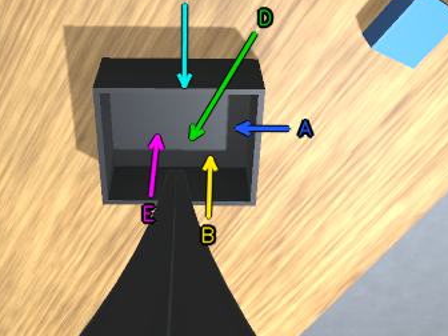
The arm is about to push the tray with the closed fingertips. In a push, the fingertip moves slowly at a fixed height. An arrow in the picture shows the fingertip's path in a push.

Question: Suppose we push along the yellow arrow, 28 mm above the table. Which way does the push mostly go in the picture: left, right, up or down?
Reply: up

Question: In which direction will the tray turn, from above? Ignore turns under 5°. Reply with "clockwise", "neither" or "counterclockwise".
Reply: counterclockwise
